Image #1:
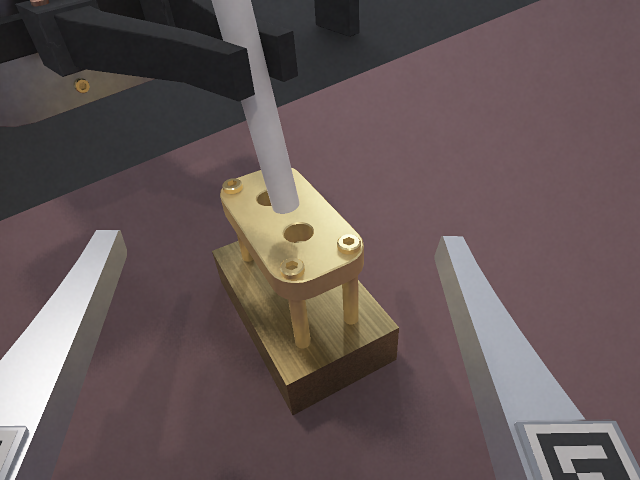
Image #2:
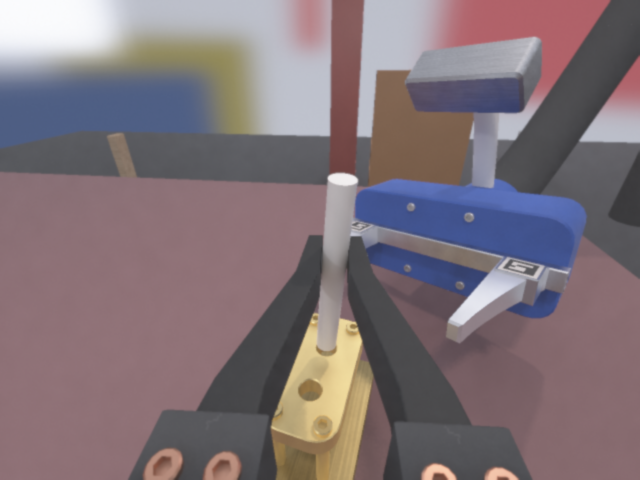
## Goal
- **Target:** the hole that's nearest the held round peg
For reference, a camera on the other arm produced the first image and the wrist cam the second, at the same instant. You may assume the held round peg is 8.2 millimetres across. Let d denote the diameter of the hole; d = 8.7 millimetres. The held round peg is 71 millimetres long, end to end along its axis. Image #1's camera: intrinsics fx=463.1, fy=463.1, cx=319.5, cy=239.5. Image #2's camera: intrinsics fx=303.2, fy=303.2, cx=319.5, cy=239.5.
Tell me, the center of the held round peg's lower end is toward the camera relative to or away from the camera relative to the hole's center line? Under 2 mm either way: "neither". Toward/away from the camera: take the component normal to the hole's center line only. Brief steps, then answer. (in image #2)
Image #2: tip at (326, 342), hole at (326, 347)
Image #1: tip at (285, 205), hole at (298, 232)
Let g be the gap along the axis, d the offset away from image #2's camera, and s the offset to the right in image #2
s ≈ -0.1 mm
In image #2 it looks 1.9 mm out along the axis: 0.66 g + 0.75 d = 1.9
In image #1 it looks 8.3 mm out along the axis: 0.76 g - 0.51 d - 0.41 s = 8.3
Solving: g = 7.9 mm, d = -4.4 mm
Answer: Toward

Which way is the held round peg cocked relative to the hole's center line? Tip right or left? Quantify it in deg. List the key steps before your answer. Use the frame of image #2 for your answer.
Tip at (326, 342)
50 mm back along its center line: (336, 241)
If it were straight, that would be at (327, 234)
The difference has a component of 9.1 px right
At about 3.11 px/mm, that's 9.1 / 3.11 = 2.9 mm
Its top leans asin(2.9 / 50) = 3° that way, so its tip points left
Answer: 3° left

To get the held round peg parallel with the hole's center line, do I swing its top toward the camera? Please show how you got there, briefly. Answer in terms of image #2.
If it were straight, the held round peg would be seen about 42° from end-on
It's seen about 37° from end-on
Its top leans 42 - 37 = 5° toward the camera, so its tip points away from the camera
Answer: No

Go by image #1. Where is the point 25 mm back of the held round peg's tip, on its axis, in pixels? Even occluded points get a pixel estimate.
(265, 128)

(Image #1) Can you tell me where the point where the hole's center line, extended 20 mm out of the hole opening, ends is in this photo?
(291, 176)

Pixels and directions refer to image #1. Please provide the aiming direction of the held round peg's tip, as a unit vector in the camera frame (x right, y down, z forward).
[0.16, 0.75, 0.64]

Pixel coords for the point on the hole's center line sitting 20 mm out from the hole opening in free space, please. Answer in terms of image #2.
(327, 312)

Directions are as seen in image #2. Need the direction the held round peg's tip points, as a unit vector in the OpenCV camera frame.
[-0.05, 0.82, 0.56]

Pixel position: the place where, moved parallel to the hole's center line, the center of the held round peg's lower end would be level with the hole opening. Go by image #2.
(326, 355)

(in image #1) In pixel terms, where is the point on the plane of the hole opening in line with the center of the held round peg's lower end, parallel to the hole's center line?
(288, 225)

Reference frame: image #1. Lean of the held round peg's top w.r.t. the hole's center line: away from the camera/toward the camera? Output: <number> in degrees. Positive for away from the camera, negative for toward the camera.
+2

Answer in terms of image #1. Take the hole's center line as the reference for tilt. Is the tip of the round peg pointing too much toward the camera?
Yes
